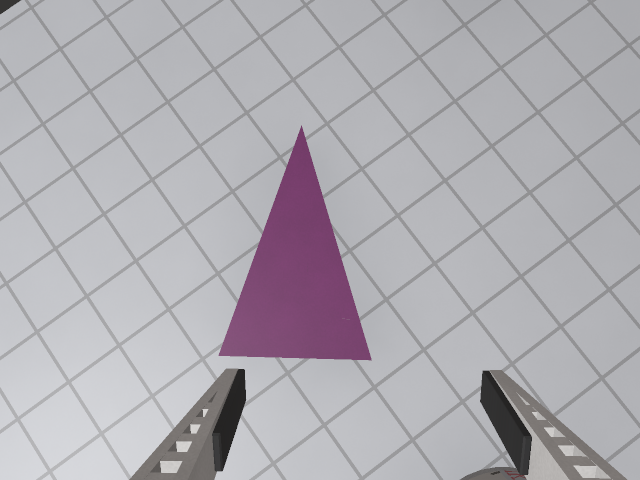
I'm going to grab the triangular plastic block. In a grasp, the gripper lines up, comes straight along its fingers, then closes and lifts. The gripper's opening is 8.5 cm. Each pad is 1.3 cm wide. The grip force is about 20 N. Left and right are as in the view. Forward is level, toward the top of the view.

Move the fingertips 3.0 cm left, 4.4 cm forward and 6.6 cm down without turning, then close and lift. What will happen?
It's held firmly, and lifts cleanly.
